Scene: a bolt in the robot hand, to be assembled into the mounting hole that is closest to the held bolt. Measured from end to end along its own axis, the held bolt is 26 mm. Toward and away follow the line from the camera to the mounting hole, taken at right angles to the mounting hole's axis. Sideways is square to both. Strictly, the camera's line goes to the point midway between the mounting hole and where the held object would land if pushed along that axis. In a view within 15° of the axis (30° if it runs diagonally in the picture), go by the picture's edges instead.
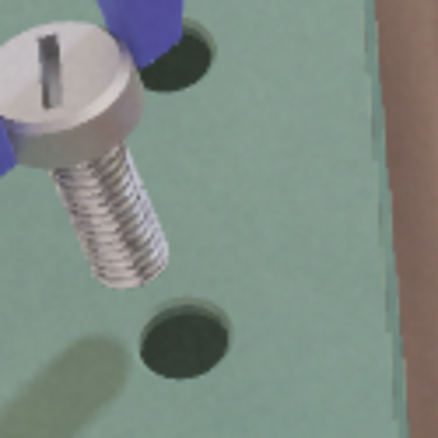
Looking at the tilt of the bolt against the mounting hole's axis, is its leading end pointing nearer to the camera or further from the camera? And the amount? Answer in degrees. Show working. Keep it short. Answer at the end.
Leading end at (132,263)
20 mm back along its center line: (71,120)
If it were straight, that would be at (93,141)
The difference has a component of 28.2 px further from the camera
At about 8.22 px/mm, that's 28.2 / 8.22 = 3.4 mm
Its top leans asin(3.4 / 20) = 10° that way, so its leading end points nearer to the camera
Final answer: 10° nearer
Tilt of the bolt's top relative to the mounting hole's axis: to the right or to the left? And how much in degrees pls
4° left
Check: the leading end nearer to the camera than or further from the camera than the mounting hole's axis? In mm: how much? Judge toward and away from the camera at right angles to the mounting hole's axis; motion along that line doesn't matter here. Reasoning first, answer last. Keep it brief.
Leading end at (132,263), mounting hole at (182,338)
Gap along the axis ≈ 7.2 mm
Pushed straight in, it lands at (145,304)
Its miss has a component of 43.1 px further from the camera
Scale that way ≈ 8.01 px/mm
Offset = 43.1 / 8.01 = 5.4 mm
Final answer: 5.4 mm further
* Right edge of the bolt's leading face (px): (168,250)
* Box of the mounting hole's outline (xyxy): [137, 301, 227, 376]
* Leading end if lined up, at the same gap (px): (169,297)
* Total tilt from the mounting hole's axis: 11°
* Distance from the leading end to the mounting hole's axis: 5.9 mm
